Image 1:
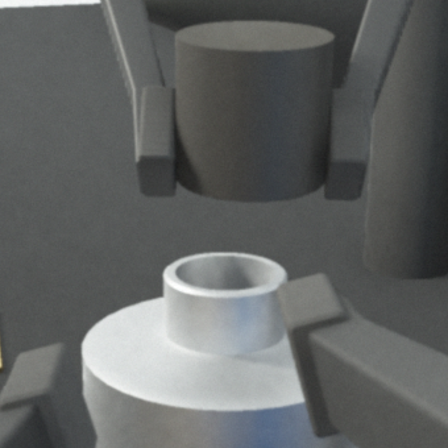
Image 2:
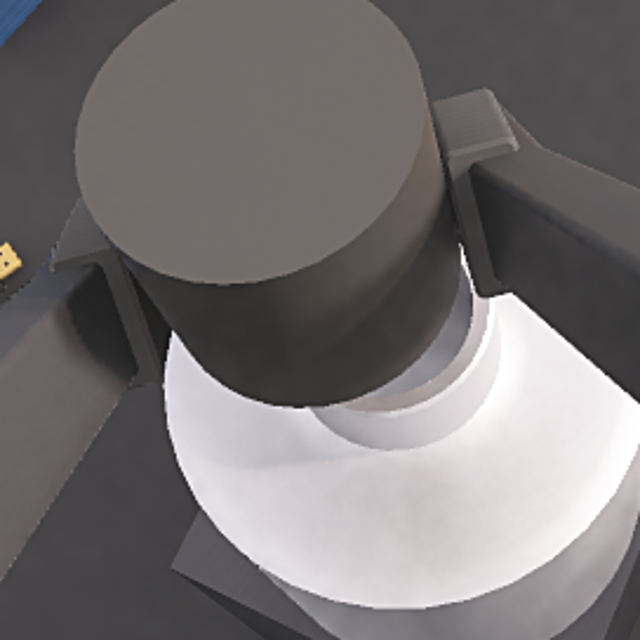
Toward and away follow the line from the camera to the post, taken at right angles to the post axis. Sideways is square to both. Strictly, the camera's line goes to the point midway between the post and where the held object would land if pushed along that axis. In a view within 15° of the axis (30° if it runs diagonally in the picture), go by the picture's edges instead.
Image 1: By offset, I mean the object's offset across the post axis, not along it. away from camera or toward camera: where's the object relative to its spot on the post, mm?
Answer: away from camera, 2.5 mm
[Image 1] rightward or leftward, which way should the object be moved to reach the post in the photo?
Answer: leftward
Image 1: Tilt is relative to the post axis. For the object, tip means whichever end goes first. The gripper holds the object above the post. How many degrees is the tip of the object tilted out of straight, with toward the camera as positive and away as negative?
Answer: -2°
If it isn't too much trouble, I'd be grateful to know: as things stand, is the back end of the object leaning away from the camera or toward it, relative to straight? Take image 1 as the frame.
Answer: Toward
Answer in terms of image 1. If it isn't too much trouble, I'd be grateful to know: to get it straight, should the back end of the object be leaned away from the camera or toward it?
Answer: Away
